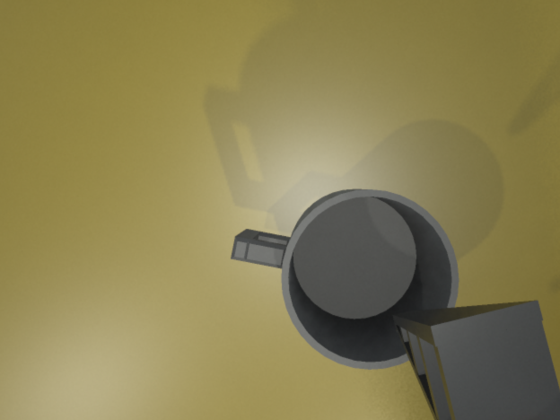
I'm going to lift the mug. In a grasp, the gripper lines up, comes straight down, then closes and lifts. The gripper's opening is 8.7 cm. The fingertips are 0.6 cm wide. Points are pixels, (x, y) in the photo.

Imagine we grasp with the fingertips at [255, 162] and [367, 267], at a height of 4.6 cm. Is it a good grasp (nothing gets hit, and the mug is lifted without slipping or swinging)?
Yes
